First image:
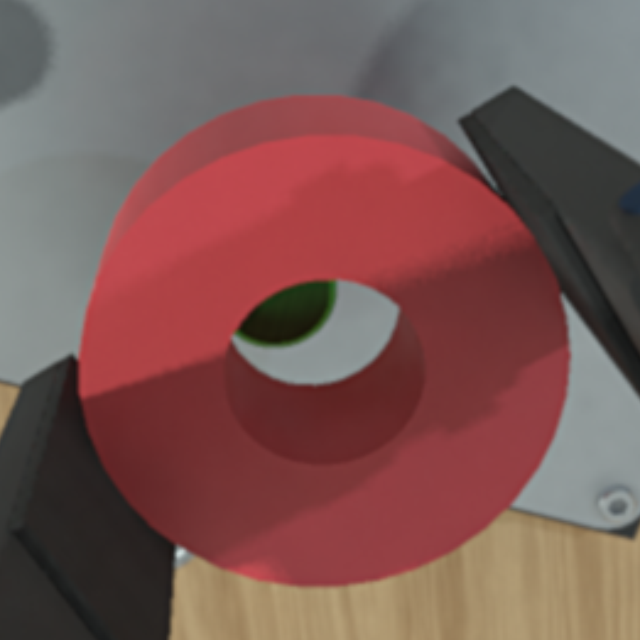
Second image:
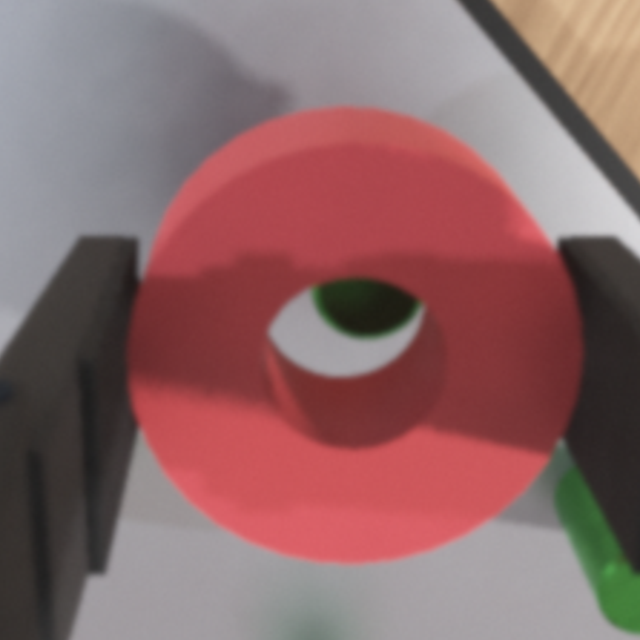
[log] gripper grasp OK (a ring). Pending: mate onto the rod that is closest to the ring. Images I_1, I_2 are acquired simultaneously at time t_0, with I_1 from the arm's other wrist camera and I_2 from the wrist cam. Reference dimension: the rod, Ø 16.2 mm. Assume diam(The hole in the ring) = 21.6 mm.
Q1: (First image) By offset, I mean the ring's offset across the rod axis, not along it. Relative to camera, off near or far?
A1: Near
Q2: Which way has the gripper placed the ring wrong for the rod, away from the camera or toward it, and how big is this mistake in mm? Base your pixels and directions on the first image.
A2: Toward the camera, 1 mm.
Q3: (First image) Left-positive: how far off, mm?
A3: -4 mm
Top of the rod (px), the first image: [275, 293]
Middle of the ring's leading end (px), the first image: [311, 303]
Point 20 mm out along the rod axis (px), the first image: [282, 352]
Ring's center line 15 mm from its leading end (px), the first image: [319, 350]
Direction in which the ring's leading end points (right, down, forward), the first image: [0.00, -0.30, 0.95]
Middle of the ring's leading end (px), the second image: [342, 301]
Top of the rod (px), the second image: [369, 288]
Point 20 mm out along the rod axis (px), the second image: [383, 342]
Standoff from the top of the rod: 8 mm
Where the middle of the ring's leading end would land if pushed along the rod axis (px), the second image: [339, 282]
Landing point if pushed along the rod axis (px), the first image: [307, 282]
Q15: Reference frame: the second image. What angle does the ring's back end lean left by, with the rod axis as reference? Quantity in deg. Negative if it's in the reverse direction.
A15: 0
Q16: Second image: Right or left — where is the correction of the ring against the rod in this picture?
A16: Right
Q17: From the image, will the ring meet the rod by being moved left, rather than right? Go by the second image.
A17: No
